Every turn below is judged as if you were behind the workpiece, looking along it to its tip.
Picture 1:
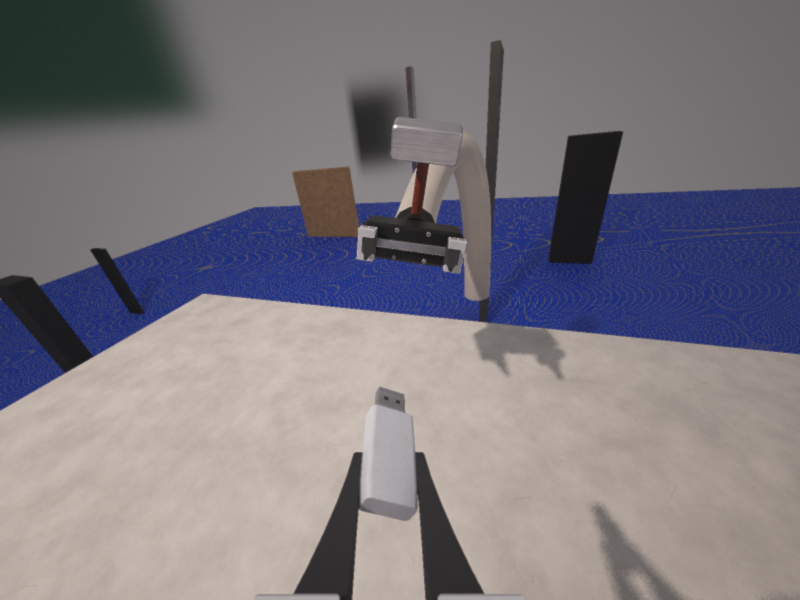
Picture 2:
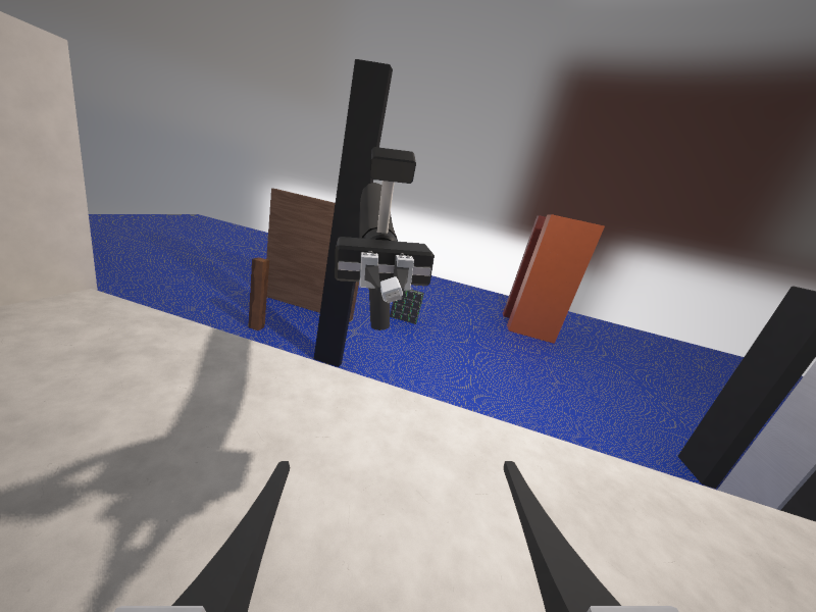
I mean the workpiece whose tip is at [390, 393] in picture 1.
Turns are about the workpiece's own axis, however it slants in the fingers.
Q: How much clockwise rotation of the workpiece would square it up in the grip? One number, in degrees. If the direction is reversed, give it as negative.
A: -23
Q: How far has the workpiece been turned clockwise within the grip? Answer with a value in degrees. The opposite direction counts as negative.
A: 23
